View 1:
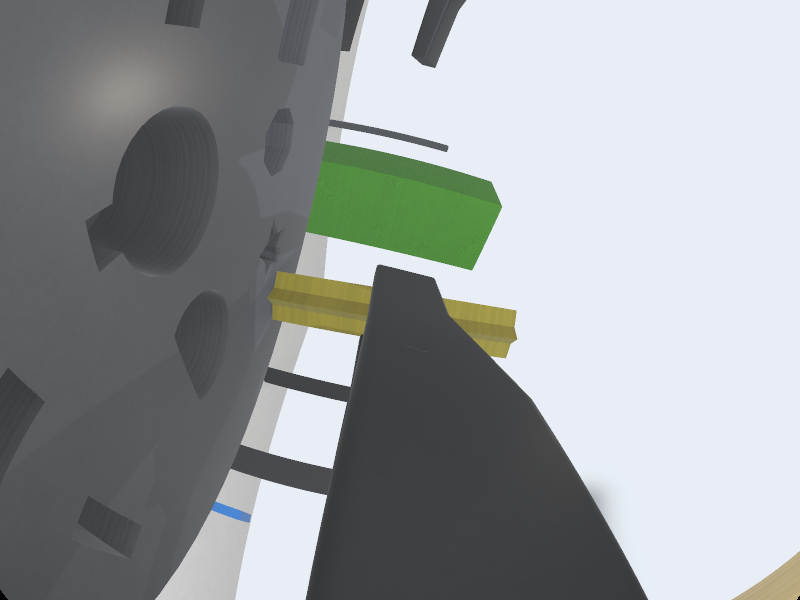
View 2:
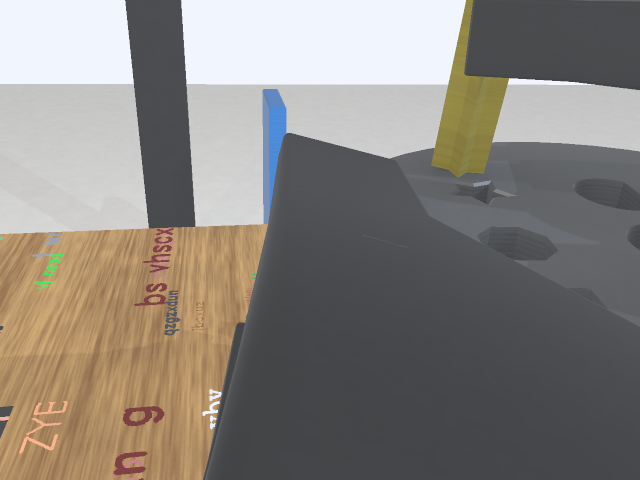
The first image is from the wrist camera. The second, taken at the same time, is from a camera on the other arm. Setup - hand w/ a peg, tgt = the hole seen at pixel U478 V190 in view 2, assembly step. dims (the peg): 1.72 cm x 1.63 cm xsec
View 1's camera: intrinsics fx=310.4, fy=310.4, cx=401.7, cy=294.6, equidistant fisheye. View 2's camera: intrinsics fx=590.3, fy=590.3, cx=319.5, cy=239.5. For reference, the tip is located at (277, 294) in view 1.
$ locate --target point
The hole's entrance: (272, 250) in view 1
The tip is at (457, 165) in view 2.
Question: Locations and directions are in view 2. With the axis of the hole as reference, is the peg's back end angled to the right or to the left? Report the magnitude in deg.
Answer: right, 5 deg
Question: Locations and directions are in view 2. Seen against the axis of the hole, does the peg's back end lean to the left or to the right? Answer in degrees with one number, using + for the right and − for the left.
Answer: 5
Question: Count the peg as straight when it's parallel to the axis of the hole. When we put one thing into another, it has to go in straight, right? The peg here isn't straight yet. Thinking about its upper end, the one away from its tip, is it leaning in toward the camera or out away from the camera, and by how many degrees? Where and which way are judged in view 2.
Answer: In toward the camera, 5 degrees.
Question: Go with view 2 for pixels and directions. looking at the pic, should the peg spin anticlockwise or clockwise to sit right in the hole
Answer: anticlockwise
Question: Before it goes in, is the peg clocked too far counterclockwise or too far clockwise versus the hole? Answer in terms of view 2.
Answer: clockwise
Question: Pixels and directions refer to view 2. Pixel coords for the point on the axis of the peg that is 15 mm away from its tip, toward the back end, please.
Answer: (467, 123)
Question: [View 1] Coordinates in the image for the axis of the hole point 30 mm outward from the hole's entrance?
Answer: (364, 270)
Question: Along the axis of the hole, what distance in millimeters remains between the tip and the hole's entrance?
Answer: 1.0 mm
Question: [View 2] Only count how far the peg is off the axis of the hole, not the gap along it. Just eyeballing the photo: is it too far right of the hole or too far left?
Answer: It's too far left.
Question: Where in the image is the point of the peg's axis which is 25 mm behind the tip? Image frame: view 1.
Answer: (344, 306)
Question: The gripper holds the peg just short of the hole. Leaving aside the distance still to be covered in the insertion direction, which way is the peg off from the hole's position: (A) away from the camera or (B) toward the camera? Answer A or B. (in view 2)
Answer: A
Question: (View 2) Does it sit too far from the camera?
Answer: Yes.
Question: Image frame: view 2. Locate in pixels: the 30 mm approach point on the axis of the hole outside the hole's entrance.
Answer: (495, 91)
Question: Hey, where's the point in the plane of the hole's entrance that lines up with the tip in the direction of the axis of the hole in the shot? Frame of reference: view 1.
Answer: (275, 293)
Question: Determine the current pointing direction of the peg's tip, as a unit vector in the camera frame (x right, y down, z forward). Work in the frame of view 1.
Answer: [-0.99, -0.16, 0.00]
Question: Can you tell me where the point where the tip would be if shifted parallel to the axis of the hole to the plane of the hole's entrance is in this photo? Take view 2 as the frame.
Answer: (456, 168)
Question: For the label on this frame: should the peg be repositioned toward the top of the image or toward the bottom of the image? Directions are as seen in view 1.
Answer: Top
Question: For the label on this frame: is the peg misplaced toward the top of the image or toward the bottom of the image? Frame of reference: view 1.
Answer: Bottom
